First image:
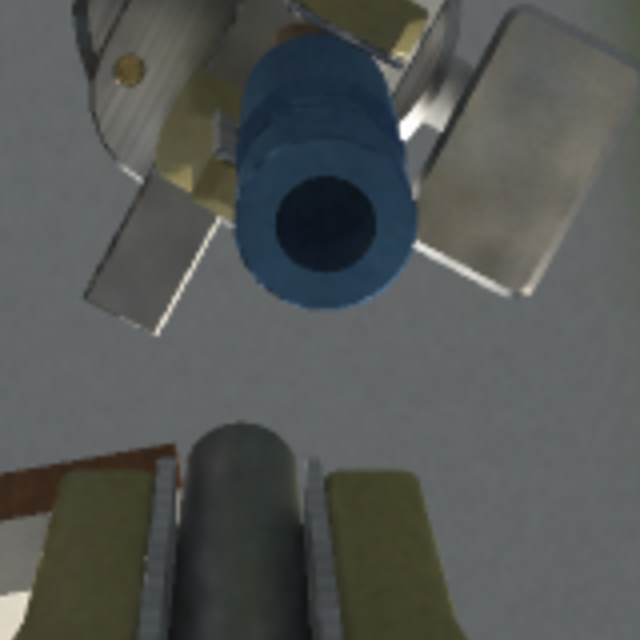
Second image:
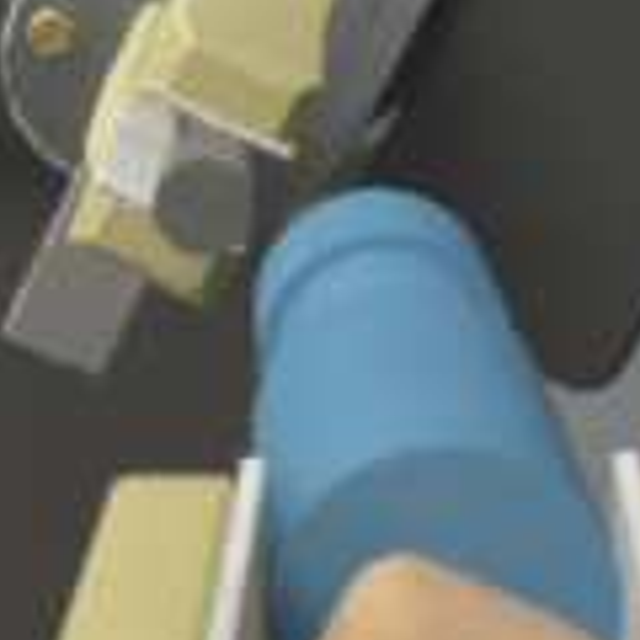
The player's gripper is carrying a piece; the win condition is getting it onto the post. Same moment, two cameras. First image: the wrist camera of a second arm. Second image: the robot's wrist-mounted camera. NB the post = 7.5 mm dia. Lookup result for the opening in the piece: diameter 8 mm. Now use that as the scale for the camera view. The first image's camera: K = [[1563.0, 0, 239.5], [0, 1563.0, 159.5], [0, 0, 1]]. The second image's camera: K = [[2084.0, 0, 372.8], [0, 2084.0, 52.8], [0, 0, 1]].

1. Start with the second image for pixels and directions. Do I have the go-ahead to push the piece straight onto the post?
Not yet. Swing the piece's back end 3° to the left, pivoting on its leading end. Move the piece 1.18 cm to the left and 0.22 cm away from the viewer. Then guide it straight on.
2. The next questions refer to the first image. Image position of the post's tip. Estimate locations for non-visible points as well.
[241, 477]
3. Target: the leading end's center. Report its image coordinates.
[325, 225]
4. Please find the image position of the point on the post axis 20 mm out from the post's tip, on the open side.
[242, 368]
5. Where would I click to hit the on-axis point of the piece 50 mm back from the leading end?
[314, 86]
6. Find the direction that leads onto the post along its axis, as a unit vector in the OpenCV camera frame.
[0.00, 0.22, -0.98]
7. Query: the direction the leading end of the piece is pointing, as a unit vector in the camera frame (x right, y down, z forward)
[-0.03, 0.26, -0.96]
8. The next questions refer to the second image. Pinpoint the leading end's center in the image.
[374, 303]
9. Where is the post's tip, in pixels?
[203, 207]
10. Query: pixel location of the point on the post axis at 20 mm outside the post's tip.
[185, 298]
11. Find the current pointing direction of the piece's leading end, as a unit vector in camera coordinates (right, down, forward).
[-0.07, -0.21, 0.97]
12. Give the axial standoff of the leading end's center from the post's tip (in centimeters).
2.51 cm
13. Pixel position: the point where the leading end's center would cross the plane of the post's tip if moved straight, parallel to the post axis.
[367, 188]
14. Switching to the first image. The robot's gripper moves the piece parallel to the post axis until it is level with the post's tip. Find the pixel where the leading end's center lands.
[345, 328]
